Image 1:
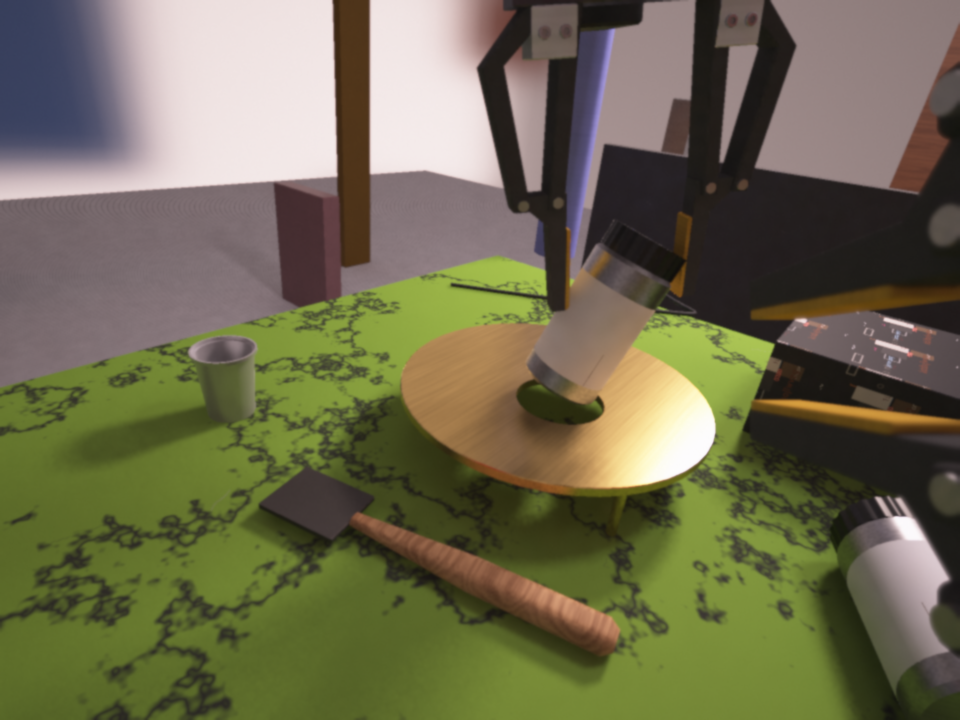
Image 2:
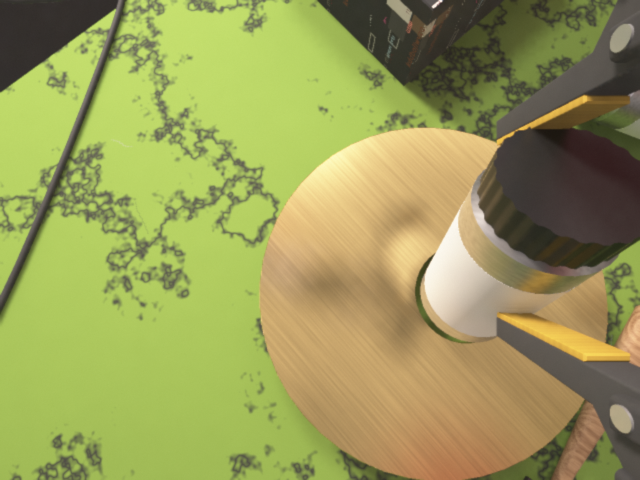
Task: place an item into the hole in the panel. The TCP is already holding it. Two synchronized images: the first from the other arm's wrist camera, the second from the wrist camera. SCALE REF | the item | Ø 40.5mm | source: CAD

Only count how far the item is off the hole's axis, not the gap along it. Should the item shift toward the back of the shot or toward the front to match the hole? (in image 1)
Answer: Toward the front
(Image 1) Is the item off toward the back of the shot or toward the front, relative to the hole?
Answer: Toward the back
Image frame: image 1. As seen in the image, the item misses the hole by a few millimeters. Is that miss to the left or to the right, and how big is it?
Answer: To the left, 2.8 mm
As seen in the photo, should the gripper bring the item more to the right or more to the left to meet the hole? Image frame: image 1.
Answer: It should bring it more to the right.
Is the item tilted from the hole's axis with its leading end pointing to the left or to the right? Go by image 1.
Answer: Left
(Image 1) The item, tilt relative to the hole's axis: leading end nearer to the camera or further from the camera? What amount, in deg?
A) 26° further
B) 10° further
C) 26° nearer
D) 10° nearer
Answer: D
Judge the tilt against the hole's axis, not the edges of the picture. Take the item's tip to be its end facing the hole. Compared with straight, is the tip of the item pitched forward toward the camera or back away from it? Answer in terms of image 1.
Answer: The tip is pitched forward toward the camera.
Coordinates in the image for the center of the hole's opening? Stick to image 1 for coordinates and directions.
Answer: (560, 399)
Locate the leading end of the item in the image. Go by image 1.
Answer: (557, 383)
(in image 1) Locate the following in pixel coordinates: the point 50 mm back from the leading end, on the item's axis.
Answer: (610, 300)
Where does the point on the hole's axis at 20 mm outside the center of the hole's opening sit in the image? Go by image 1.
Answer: (566, 365)
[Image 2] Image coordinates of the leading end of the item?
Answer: (464, 298)
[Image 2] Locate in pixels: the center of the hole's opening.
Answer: (463, 293)
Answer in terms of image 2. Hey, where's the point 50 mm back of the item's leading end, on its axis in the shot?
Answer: (513, 244)
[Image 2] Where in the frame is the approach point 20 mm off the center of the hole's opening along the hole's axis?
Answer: (482, 294)
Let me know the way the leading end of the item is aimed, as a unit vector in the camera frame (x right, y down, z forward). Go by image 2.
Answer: [0.02, 0.53, 0.85]
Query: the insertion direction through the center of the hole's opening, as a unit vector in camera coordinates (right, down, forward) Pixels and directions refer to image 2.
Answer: [0.01, 0.16, 0.99]
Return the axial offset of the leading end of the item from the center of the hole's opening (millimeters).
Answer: 8.2 mm
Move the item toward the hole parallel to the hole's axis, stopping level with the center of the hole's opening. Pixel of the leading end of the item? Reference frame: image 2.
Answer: (457, 297)
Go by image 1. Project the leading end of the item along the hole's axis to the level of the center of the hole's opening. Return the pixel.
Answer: (555, 396)
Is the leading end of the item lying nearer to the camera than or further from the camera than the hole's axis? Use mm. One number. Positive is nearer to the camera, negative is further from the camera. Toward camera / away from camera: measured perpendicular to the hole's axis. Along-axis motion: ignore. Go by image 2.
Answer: 2.6
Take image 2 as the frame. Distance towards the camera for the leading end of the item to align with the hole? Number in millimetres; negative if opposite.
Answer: -2.6
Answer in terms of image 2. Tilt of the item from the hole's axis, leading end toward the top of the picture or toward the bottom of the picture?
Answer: Down
